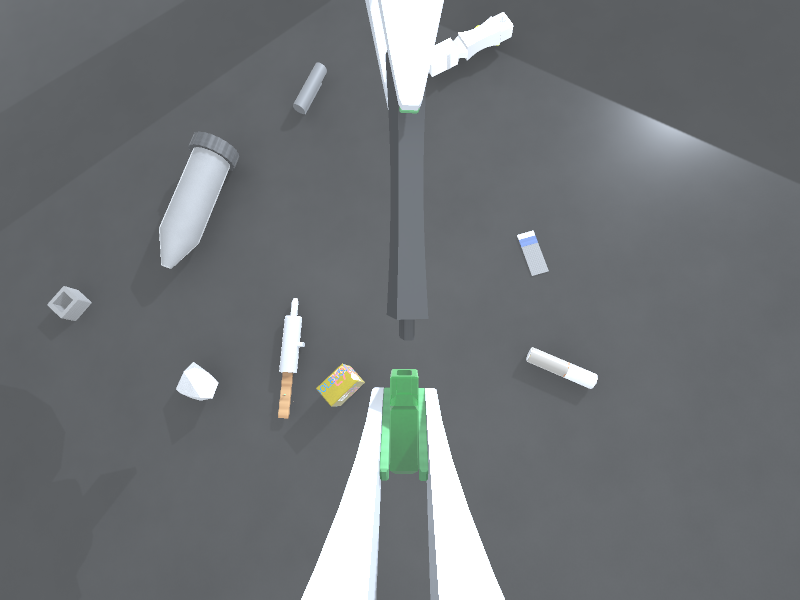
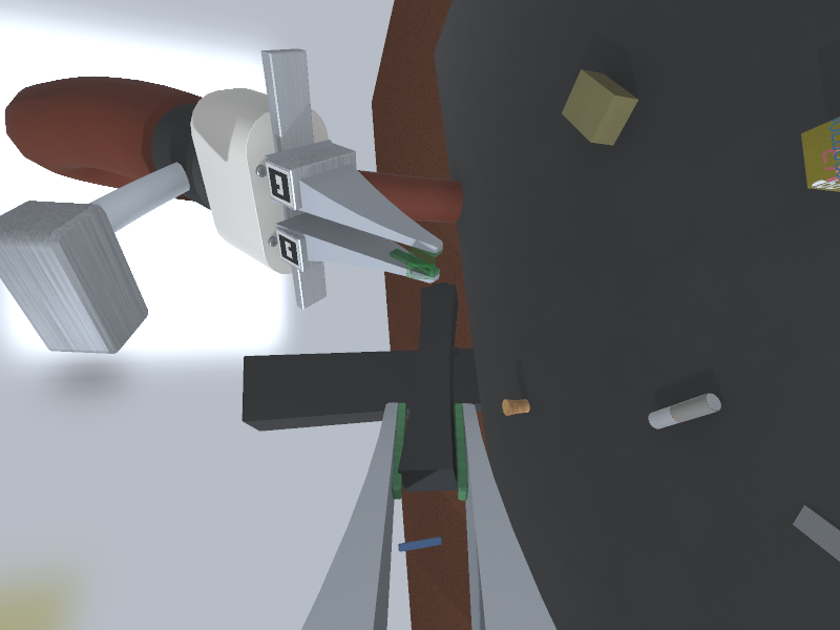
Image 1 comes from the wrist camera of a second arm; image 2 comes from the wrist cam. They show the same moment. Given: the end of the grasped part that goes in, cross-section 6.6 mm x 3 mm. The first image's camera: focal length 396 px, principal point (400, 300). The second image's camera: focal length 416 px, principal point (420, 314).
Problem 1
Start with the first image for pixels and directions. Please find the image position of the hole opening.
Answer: (404, 372)
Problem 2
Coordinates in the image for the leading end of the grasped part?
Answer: (406, 338)
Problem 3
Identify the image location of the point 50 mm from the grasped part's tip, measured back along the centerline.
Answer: (406, 150)
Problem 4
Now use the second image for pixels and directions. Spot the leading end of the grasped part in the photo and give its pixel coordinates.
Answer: (440, 286)
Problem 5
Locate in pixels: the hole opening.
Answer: (420, 271)
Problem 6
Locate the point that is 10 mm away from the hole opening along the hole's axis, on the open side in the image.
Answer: (420, 286)
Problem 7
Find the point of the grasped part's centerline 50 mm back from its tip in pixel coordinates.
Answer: (434, 389)
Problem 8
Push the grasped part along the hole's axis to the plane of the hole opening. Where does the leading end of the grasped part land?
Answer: (440, 274)
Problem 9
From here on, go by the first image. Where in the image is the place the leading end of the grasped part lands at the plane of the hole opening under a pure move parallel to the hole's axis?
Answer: (406, 367)
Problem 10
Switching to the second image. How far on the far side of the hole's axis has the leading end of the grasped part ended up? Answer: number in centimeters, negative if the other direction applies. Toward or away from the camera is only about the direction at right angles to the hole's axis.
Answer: 0.1
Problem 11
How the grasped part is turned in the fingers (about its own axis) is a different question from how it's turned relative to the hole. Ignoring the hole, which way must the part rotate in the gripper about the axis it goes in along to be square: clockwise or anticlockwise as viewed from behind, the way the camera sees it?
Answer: clockwise
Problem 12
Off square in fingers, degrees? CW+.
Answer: -10°
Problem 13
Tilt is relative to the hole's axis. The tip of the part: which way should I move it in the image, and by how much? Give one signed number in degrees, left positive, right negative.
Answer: 3°
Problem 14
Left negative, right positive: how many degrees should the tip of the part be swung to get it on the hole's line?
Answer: -3°
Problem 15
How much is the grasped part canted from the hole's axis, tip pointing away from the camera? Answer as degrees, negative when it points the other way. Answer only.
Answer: 1
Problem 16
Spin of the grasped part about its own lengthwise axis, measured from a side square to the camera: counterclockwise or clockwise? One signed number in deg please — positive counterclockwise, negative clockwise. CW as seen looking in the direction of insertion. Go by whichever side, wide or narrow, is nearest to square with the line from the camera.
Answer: 12
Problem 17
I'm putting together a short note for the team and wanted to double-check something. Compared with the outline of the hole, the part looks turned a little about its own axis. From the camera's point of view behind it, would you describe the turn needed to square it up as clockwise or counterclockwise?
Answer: Clockwise
